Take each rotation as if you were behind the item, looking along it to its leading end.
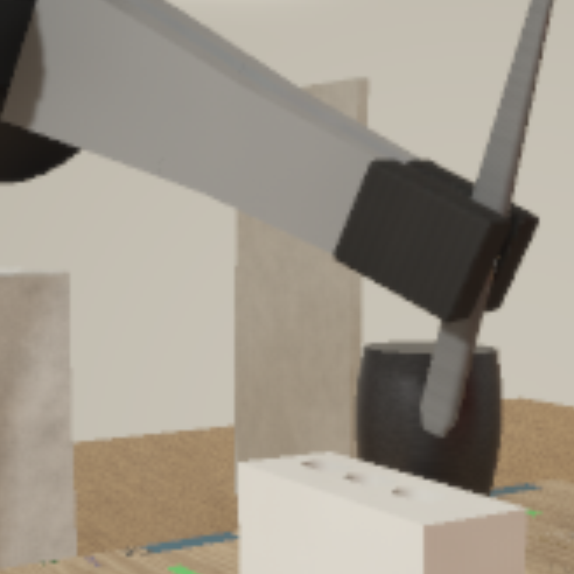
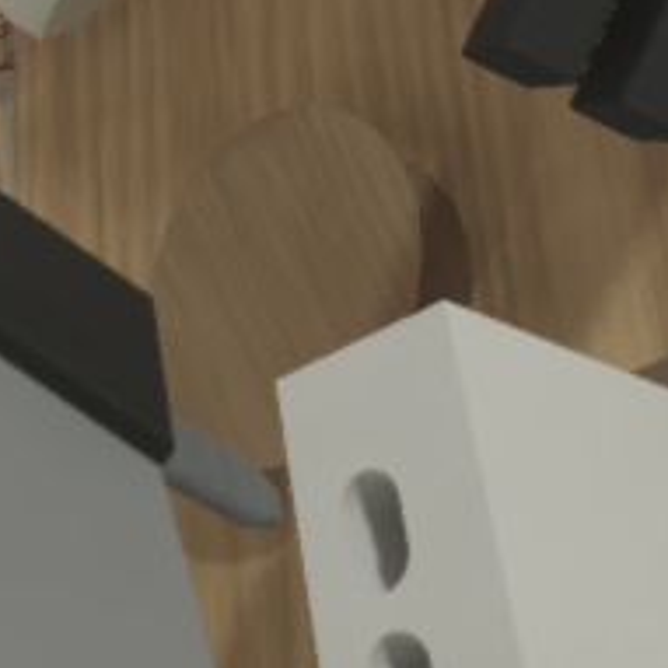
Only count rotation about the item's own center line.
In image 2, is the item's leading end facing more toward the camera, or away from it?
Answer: Away
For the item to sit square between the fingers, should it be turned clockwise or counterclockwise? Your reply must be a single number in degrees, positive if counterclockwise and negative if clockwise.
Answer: 11.1
